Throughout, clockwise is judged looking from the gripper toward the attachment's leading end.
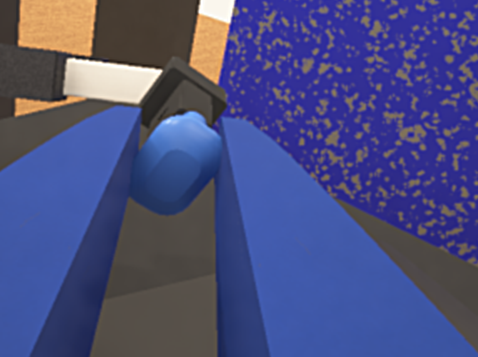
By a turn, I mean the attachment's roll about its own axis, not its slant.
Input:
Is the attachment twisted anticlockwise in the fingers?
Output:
No

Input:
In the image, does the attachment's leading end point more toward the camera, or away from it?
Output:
Away
